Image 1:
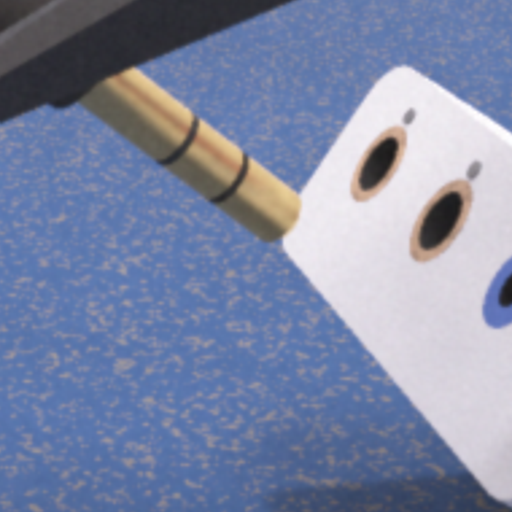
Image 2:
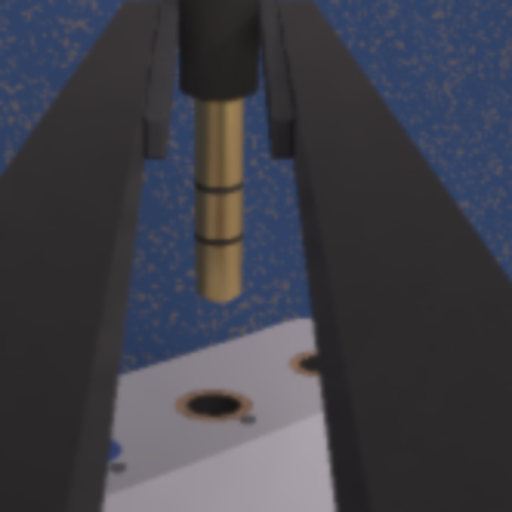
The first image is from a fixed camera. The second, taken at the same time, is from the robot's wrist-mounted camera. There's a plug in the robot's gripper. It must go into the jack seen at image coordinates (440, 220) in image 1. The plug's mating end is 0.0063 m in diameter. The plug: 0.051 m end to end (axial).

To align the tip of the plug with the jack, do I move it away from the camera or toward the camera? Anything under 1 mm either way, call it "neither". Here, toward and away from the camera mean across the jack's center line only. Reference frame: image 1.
Toward
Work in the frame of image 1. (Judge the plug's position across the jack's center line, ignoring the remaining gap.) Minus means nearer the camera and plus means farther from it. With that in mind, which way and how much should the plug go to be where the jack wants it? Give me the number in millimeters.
-10.5 mm
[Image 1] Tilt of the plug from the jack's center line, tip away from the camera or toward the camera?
Away
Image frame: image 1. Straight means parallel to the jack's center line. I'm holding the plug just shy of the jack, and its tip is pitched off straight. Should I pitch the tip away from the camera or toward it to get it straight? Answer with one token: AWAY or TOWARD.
TOWARD
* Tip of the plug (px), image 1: (285, 222)
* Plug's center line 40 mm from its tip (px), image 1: (7, 10)
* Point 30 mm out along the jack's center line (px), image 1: (212, 78)
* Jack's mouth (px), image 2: (214, 405)
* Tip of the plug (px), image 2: (218, 294)
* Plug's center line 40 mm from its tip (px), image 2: (218, 12)
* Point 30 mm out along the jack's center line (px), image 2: (215, 181)
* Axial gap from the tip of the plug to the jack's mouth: 10.3 mm
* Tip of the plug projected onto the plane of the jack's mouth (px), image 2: (218, 364)
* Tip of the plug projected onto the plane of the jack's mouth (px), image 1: (359, 266)
